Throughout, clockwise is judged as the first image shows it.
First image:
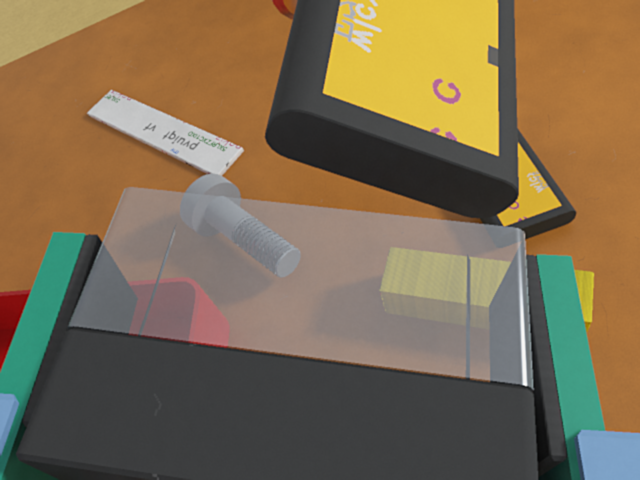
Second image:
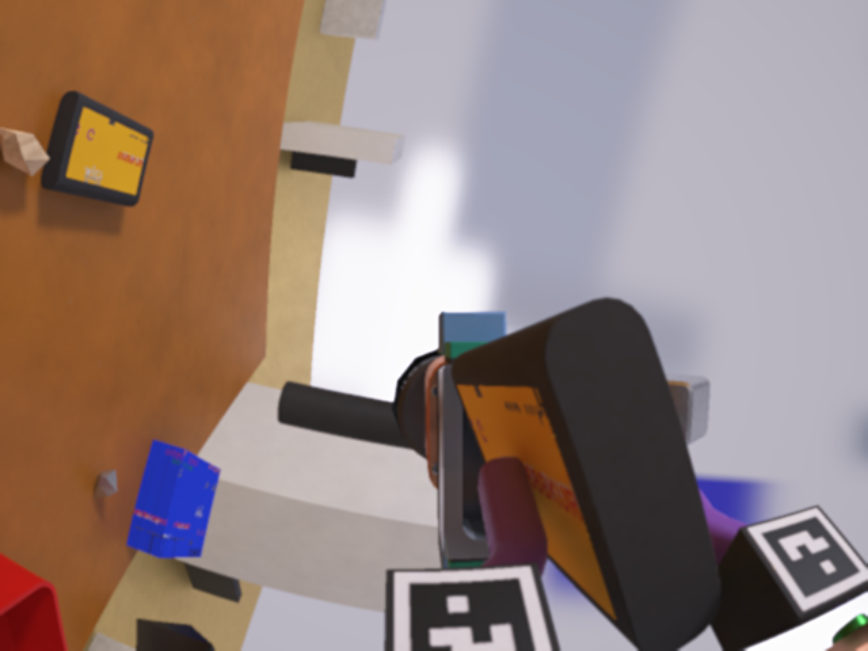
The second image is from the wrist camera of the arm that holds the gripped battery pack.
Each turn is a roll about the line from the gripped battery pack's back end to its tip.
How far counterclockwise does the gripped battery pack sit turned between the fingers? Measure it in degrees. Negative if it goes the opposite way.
-21

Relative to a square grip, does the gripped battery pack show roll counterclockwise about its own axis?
No
